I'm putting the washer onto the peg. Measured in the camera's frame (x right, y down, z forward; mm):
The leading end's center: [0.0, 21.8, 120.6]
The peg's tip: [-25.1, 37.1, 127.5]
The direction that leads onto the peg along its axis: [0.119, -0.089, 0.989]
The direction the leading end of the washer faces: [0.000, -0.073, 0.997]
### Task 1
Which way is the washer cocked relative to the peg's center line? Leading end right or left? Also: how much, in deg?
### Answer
left, 7 deg
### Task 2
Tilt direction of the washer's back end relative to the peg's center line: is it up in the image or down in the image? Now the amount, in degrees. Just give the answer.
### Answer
up, 1 deg
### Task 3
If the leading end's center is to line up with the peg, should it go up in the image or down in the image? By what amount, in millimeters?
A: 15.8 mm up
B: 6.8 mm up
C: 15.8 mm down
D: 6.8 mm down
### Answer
C
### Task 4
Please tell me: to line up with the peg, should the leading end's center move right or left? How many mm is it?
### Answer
left, 25.6 mm
